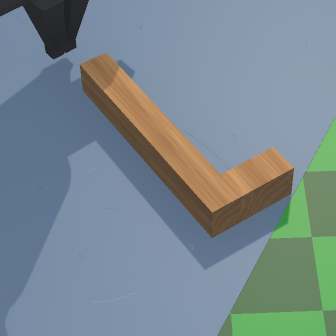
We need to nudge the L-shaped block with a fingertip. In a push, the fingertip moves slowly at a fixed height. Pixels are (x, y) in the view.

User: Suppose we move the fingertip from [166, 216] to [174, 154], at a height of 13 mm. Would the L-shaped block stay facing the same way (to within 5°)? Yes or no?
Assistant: No
